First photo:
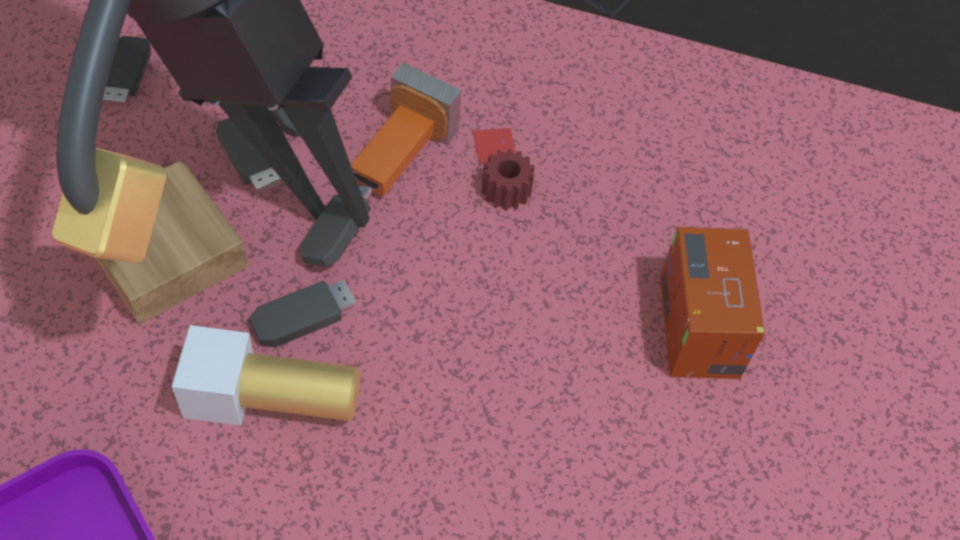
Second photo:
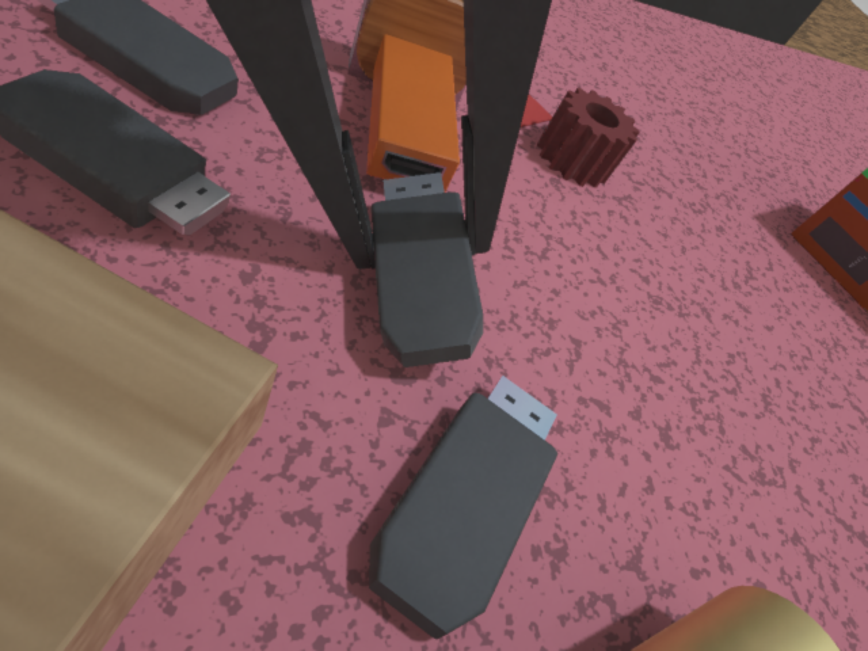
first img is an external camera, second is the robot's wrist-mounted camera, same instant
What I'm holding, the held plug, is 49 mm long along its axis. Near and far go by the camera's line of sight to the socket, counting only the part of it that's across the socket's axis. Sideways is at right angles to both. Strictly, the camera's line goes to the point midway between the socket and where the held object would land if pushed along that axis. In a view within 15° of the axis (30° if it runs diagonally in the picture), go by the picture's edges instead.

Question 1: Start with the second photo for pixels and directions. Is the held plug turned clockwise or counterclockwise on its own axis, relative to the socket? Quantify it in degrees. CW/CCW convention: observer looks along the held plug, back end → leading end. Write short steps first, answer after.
Across its leading end, its midline runs from (384, 186) to (441, 178)
Matched to the socket, that would run from (385, 177) to (439, 187)
So it's rolled about 24° counterclockwise
Answer: counterclockwise, 24 deg
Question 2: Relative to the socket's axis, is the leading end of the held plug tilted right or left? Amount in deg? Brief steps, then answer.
Leading end at (412, 182)
30 mm back along its center line: (425, 278)
If it were straight, that would be at (412, 275)
The difference has a component of 13.0 px right
At about 4.66 px/mm, that's 13.0 / 4.66 = 2.8 mm
Its back end leans asin(2.8 / 30) = 5° that way, so its leading end points left
Answer: left, 5 deg
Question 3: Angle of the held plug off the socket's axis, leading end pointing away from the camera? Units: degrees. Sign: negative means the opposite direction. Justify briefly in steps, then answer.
If it were straight, the held plug would be seen about 40° from end-on
It's seen about 43° from end-on
Its back end leans 43 - 40 = 3° away from the camera, so its leading end points towards the camera
Answer: -3
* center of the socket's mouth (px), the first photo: (366, 181)
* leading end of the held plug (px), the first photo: (360, 188)
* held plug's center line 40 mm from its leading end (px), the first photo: (323, 247)
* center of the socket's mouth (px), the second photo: (412, 168)
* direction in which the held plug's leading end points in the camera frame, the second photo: [-0.12, -0.82, 0.57]
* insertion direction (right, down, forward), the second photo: [-0.03, -0.80, 0.60]
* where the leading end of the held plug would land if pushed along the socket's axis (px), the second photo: (412, 168)
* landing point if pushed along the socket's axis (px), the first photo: (366, 181)
